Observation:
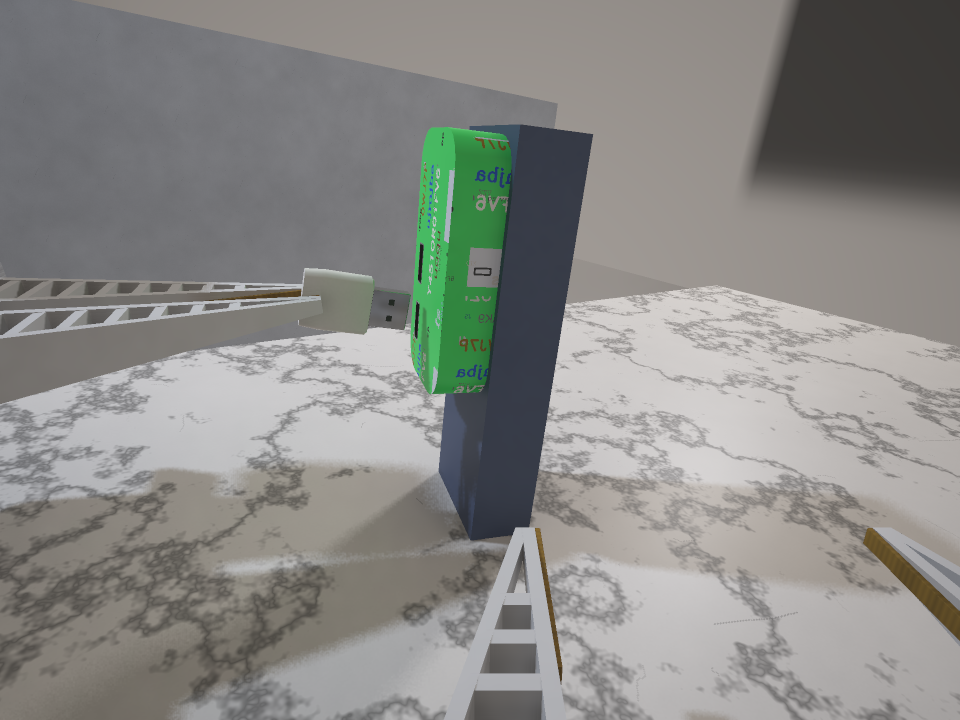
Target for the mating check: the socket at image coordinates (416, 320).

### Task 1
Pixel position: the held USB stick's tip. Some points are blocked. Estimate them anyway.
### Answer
x=406, y=310

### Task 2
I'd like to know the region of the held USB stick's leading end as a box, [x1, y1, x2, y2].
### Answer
[401, 291, 411, 330]

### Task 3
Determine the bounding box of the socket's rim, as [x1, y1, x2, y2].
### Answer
[414, 301, 419, 339]

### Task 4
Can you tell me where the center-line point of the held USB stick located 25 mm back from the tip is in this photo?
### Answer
x=326, y=300

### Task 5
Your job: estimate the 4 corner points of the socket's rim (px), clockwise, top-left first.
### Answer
x=416, y=301, x=419, y=304, x=417, y=339, x=414, y=335

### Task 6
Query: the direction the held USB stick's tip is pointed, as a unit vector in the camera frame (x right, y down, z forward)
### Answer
[0.93, 0.10, 0.37]

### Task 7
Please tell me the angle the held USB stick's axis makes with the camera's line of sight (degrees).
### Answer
76.6°

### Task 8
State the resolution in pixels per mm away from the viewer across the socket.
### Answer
0.7

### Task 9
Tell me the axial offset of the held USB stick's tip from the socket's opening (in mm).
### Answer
6 mm

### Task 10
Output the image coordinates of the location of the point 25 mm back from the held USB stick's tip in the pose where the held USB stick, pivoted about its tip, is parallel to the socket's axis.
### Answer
x=326, y=309

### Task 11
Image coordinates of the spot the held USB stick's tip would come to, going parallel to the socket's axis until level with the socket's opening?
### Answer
x=423, y=311

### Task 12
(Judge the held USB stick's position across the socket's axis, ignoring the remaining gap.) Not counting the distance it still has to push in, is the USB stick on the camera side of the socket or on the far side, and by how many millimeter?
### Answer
On the camera side, 9 mm.

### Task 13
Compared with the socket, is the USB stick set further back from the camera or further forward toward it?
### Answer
Further forward

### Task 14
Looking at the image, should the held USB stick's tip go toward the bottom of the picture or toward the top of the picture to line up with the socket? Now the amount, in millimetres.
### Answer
Down, 3 mm

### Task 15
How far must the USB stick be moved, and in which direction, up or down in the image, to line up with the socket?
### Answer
3 mm down

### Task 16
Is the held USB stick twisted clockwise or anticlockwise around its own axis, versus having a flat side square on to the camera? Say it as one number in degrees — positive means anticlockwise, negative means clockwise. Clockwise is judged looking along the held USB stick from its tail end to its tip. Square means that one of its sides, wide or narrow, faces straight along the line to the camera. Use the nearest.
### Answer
-14.7

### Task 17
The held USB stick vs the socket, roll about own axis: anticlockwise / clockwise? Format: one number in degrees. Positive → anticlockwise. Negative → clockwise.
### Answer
0.0
